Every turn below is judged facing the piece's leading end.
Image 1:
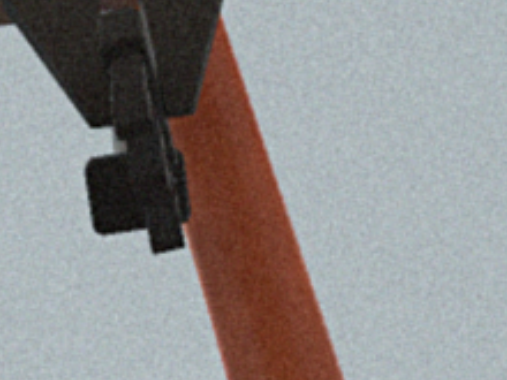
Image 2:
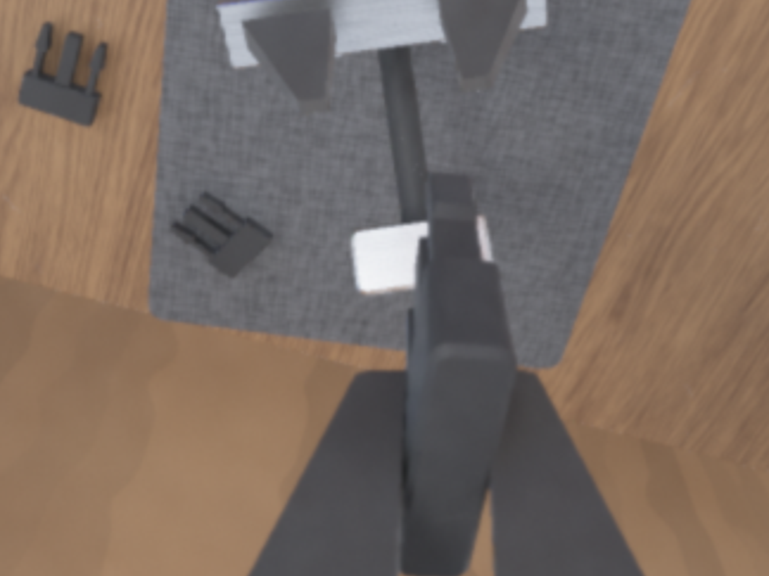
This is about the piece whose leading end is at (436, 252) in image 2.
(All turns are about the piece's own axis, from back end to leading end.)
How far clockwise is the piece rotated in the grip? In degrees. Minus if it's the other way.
-8
